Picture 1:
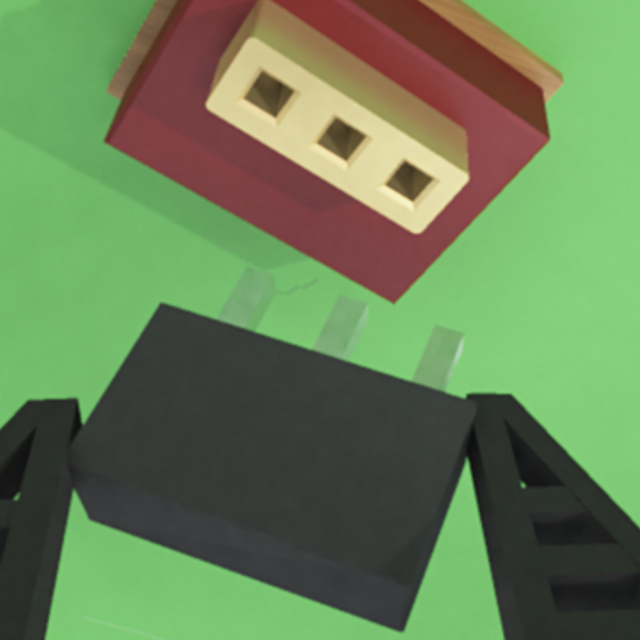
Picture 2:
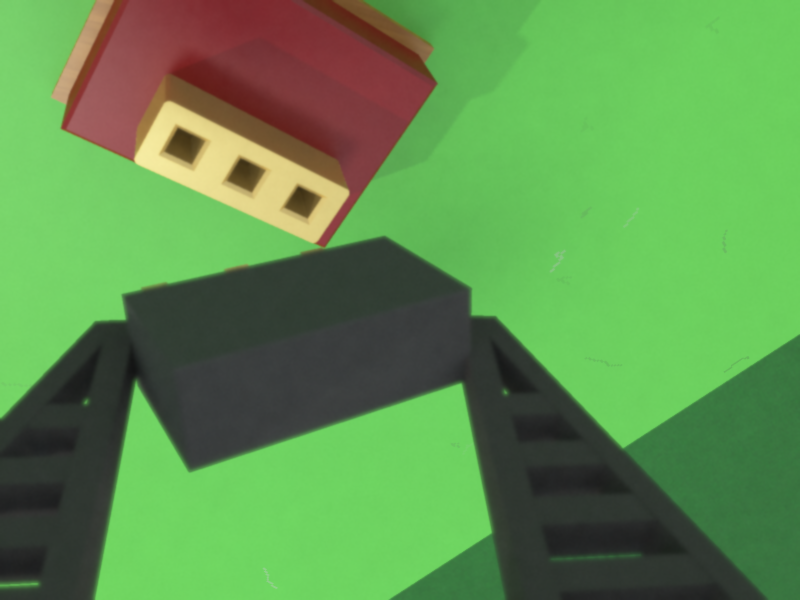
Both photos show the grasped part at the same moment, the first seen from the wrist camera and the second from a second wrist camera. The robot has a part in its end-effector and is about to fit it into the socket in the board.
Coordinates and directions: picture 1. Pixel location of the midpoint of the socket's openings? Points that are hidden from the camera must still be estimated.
(340, 142)

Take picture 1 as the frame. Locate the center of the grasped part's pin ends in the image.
(353, 308)

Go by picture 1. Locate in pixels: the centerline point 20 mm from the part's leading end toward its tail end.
(287, 443)

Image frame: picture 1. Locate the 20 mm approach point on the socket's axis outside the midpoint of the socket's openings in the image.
(330, 226)

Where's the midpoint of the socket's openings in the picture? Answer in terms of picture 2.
(246, 177)

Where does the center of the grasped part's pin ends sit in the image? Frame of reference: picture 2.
(236, 277)

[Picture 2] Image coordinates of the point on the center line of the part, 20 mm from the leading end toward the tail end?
(292, 330)

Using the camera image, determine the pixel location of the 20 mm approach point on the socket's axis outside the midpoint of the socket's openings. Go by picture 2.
(255, 235)

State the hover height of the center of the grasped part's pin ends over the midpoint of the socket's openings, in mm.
34

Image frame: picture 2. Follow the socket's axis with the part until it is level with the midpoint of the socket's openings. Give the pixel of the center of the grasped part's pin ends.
(224, 170)

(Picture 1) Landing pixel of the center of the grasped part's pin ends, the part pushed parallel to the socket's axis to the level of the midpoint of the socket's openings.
(366, 153)

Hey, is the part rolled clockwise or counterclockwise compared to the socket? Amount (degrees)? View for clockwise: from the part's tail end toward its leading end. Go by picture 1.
31 deg counterclockwise

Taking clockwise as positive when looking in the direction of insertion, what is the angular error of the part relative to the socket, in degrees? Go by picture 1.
-31°

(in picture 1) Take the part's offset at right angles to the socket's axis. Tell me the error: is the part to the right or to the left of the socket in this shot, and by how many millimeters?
To the right, 4 millimeters

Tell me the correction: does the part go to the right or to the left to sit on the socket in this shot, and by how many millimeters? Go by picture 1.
To the left, 4 millimeters

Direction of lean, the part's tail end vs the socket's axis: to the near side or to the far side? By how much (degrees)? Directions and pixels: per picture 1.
13 deg to the far side

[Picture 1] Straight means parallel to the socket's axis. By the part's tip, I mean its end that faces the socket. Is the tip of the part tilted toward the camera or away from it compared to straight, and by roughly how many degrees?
Toward the camera, 13°

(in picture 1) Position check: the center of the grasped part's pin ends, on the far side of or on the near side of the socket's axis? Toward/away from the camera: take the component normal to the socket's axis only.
far side

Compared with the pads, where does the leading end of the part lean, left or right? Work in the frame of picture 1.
right

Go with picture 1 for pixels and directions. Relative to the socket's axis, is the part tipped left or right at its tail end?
left

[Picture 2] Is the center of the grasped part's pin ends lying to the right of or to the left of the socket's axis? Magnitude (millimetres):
4 mm left

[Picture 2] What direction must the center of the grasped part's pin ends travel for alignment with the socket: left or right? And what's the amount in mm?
4 mm right
